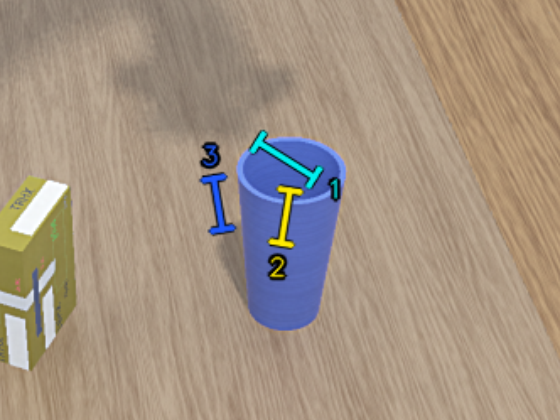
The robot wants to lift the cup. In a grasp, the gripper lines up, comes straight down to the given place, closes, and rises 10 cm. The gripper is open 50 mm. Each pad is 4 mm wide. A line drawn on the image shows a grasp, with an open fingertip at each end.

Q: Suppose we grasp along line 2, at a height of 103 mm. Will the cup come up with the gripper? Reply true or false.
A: true
